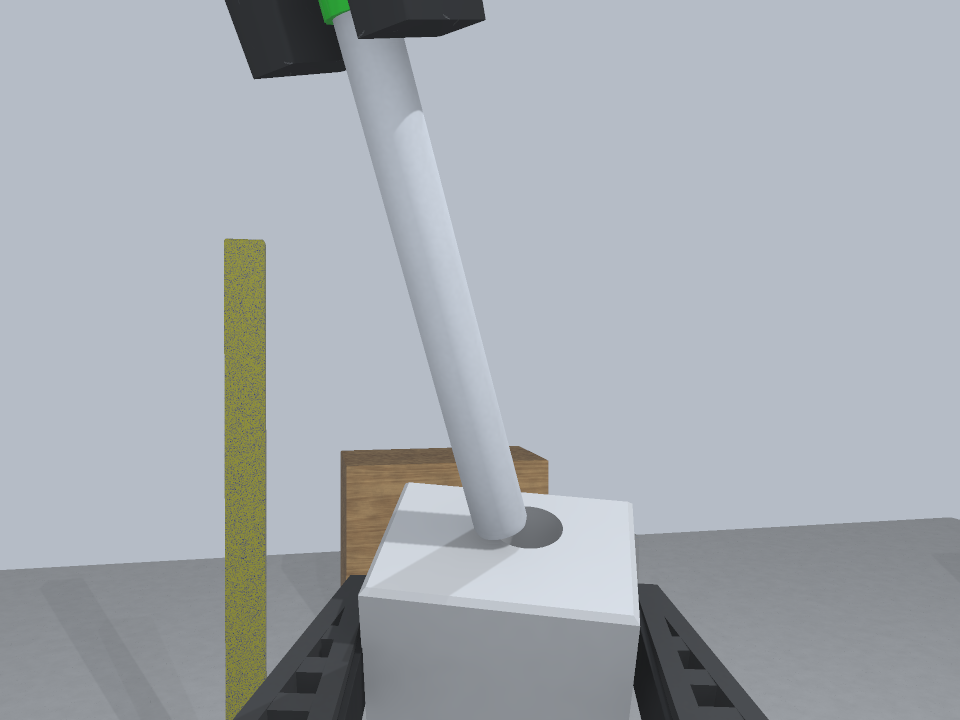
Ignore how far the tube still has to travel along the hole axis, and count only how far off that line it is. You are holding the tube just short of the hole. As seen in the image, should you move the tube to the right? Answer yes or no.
Yes
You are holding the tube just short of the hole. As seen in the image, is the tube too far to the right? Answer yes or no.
No
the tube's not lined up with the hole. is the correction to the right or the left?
to the right
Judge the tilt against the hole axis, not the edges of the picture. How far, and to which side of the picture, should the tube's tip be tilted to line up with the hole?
15° to the left
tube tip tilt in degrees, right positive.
15
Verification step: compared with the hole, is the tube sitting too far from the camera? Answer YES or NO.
NO
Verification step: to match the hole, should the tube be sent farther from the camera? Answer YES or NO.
YES
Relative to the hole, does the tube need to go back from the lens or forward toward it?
Back from the lens, 2 mm.
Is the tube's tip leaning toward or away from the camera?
It's leaning toward the camera.
